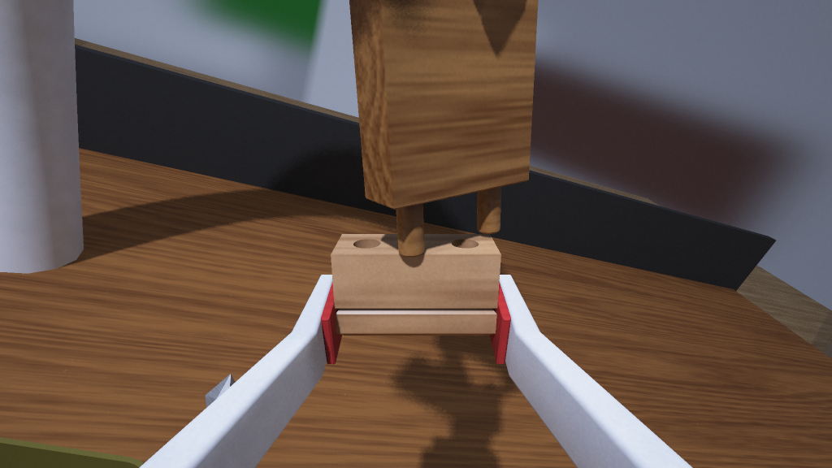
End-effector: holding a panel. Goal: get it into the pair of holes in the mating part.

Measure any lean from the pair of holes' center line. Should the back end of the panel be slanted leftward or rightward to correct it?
It should be slanted rightward.
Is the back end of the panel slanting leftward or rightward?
It slants leftward.
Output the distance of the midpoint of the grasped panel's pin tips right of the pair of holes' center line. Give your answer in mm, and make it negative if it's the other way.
10
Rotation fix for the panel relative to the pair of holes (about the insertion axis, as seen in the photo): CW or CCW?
CW
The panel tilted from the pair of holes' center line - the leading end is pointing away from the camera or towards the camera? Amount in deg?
Away, 1°
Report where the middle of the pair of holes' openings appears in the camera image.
(415, 243)
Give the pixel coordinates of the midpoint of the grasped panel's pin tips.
(452, 241)
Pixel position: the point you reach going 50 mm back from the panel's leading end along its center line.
(450, 29)
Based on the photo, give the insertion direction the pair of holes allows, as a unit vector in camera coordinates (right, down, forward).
[0.00, 0.95, 0.32]
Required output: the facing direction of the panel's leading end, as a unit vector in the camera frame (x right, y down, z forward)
[0.04, 0.94, 0.33]
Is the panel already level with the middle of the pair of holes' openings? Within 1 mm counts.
Yes
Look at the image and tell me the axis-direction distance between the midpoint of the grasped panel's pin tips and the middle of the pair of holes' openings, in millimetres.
1 mm
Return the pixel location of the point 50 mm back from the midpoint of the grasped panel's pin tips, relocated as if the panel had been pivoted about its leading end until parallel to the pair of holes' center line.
(458, 30)
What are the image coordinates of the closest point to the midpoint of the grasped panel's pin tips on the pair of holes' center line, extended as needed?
(415, 240)
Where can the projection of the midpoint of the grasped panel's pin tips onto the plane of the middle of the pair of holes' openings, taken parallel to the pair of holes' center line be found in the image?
(452, 244)
